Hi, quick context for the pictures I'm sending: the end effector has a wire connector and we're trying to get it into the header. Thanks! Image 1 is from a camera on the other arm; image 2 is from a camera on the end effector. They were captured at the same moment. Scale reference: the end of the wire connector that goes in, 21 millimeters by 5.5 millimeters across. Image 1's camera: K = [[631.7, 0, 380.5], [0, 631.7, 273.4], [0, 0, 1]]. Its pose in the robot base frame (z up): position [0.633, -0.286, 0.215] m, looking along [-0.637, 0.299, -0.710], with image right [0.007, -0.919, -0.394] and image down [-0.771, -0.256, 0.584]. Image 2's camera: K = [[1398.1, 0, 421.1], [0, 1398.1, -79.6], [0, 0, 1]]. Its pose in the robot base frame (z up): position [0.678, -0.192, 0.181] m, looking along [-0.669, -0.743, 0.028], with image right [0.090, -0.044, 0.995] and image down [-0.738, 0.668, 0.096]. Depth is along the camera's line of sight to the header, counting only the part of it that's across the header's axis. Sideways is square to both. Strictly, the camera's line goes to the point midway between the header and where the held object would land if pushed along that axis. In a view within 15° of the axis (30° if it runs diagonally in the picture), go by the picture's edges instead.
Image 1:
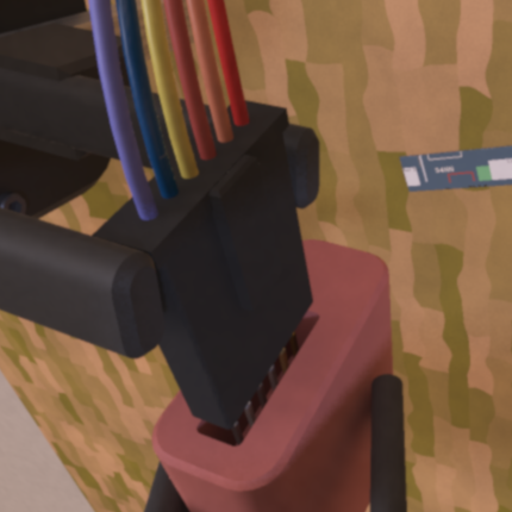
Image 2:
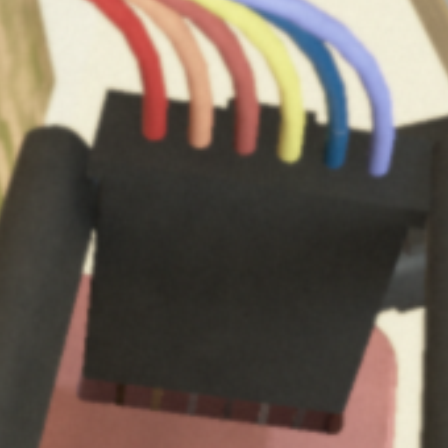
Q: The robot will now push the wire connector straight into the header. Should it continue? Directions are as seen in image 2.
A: Yes. It's lined up and straight, so slide it straight in.
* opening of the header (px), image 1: x=262, y=368
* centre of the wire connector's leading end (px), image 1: x=257, y=354
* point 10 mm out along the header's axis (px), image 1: x=247, y=317
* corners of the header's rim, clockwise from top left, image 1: x=282, y=302, x=321, y=314, x=238, y=448, x=193, y=431
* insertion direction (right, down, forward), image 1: [0.04, 0.70, 0.71]
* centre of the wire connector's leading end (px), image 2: x=218, y=366
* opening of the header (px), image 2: x=215, y=383
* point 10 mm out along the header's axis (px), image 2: x=228, y=317
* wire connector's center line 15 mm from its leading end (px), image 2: x=241, y=263
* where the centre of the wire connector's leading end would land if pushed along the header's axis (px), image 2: x=214, y=384
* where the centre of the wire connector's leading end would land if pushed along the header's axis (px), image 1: x=261, y=368
